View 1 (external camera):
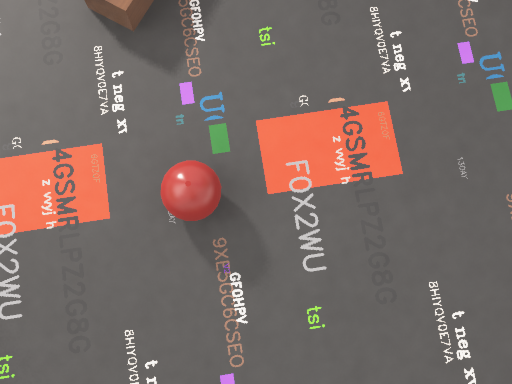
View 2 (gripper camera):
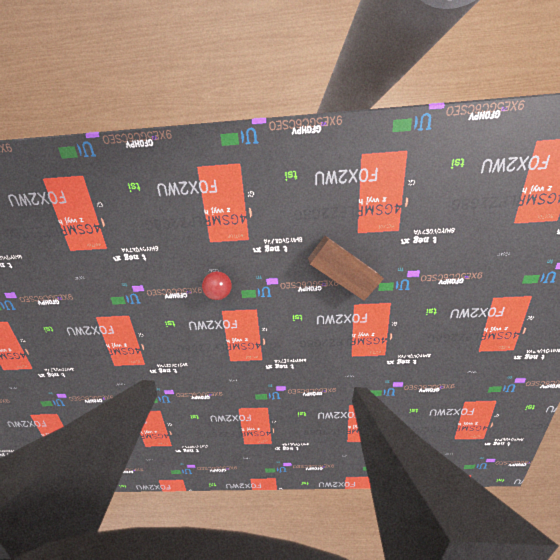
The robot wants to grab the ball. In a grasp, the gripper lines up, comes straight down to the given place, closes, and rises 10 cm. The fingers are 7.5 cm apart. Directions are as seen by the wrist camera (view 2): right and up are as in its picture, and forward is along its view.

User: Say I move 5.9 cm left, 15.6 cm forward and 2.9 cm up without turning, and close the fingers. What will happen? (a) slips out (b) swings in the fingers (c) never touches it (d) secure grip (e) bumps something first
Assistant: a

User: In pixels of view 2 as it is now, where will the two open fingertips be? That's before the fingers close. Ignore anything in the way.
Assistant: [178, 291] and [250, 293]

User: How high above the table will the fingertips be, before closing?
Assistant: 2.9 cm
